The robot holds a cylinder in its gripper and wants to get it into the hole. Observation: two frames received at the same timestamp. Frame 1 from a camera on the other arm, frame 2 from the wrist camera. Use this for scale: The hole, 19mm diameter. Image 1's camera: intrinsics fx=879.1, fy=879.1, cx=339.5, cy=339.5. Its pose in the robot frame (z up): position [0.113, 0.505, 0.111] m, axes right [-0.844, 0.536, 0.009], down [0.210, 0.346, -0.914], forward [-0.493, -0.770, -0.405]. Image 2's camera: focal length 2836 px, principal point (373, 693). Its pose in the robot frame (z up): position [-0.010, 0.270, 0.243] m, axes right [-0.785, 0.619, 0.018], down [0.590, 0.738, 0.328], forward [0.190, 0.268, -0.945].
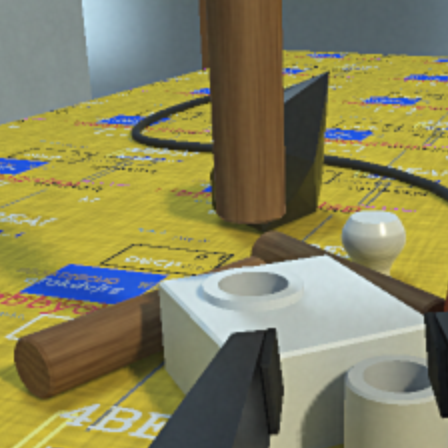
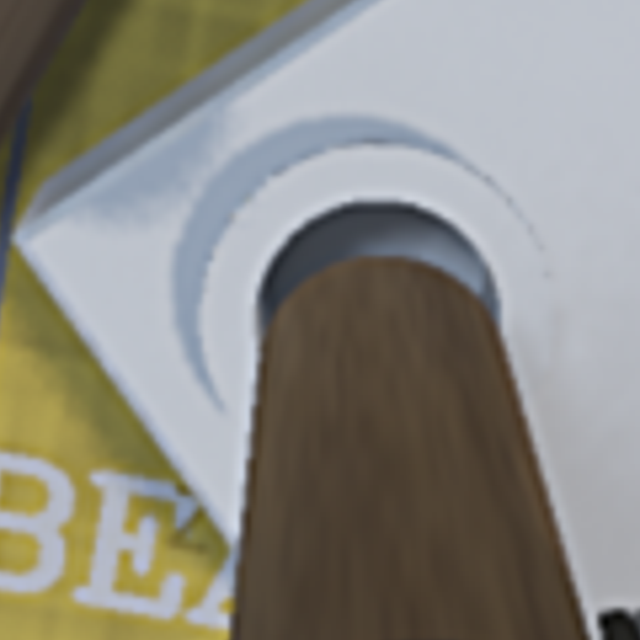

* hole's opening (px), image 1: (253, 283)
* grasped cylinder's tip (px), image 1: (251, 215)
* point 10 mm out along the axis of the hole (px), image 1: (252, 247)
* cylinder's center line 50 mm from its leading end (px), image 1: (244, 7)
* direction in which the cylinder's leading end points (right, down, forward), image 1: [-0.01, 0.92, 0.40]
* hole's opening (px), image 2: (377, 323)
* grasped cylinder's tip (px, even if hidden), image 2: (382, 378)
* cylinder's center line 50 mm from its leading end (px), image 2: (401, 585)
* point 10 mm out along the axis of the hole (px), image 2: (380, 351)
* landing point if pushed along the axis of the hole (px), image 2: (377, 324)
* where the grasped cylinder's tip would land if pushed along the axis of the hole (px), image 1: (253, 283)
